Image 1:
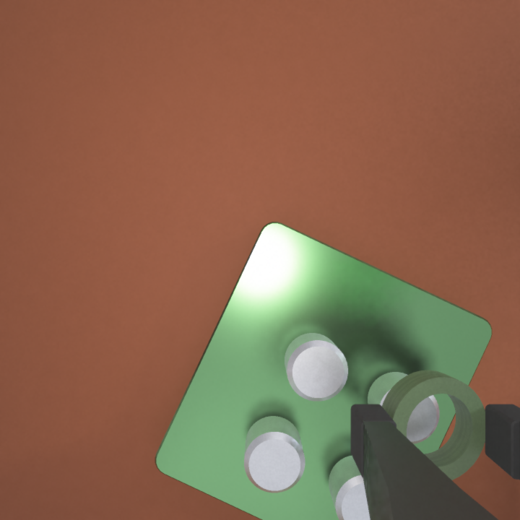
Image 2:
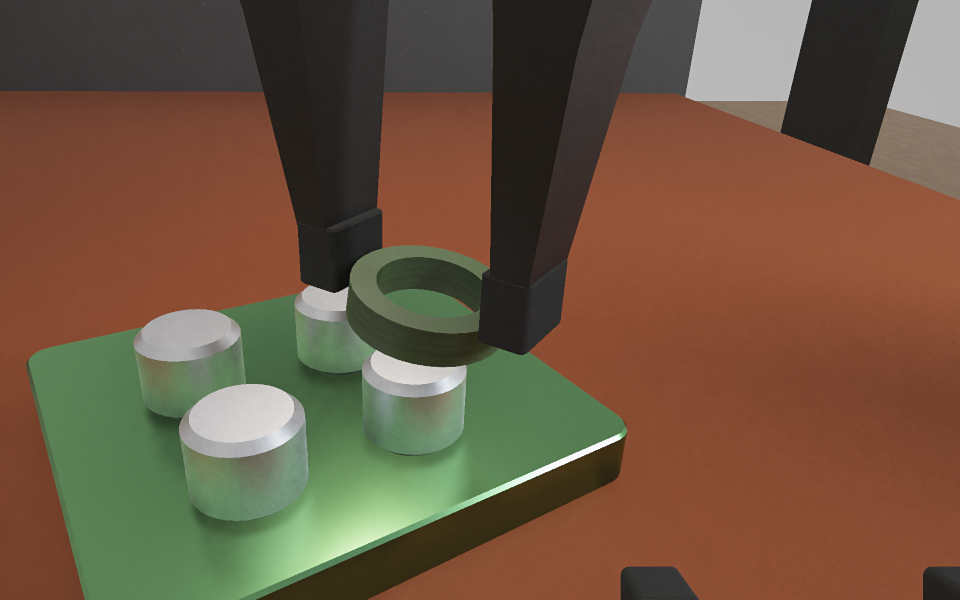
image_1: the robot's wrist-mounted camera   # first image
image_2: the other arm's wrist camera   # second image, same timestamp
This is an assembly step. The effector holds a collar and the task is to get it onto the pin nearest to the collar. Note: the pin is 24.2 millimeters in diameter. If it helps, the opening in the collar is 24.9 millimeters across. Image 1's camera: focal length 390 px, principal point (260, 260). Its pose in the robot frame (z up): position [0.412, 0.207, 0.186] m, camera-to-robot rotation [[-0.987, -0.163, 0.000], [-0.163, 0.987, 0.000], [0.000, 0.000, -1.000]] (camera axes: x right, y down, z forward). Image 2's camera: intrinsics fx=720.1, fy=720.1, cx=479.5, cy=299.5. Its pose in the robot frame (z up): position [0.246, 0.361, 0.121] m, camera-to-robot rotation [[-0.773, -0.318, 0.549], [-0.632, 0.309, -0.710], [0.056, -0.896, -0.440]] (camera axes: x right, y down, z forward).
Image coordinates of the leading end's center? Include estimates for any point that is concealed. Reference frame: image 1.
(425, 419)
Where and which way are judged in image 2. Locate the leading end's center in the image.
(426, 318)
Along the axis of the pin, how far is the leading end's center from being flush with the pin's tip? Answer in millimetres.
10.1 mm
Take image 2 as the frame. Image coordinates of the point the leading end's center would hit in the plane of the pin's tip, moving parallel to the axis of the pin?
(425, 357)
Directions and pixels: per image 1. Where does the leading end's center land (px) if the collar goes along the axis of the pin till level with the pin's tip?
(413, 408)
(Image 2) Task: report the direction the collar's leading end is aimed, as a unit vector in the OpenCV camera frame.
[-0.20, 0.84, 0.51]
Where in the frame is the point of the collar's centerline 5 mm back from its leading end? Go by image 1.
(433, 425)
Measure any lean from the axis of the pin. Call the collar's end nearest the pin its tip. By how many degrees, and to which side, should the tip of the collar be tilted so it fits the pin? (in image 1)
9.7° to the right
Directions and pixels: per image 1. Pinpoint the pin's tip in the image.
(410, 415)
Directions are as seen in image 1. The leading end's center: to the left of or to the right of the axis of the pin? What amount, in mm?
Right, 1.2 mm
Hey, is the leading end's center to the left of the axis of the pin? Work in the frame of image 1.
No
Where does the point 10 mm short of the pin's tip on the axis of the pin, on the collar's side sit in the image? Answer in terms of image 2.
(415, 322)
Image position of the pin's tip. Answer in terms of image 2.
(414, 360)
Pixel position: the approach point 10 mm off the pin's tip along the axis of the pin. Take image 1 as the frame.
(421, 426)
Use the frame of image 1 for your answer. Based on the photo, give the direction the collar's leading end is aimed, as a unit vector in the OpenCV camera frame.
[-0.17, 0.00, 0.99]
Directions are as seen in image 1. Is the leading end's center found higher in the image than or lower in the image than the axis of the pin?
Higher
